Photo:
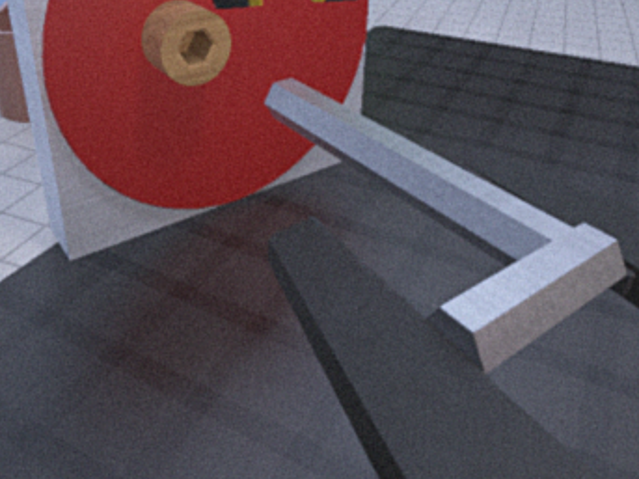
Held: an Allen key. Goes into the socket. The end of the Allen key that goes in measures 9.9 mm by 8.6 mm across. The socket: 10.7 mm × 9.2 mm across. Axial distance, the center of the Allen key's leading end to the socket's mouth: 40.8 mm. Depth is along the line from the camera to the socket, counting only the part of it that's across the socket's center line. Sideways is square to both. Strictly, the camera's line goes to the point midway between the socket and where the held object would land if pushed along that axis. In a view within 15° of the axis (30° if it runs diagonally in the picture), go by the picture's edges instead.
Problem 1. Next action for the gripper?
It's lined up and straight, so slide it straight in.
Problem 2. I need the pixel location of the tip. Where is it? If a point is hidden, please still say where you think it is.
(281, 97)
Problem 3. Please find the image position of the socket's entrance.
(197, 48)
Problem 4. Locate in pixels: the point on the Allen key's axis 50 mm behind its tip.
(450, 196)
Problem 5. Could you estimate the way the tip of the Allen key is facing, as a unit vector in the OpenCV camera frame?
[-0.57, -0.36, 0.74]
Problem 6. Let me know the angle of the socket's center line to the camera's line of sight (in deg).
32.4 deg
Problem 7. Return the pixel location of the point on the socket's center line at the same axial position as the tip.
(281, 97)
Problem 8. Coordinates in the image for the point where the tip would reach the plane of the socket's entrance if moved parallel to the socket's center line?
(197, 48)
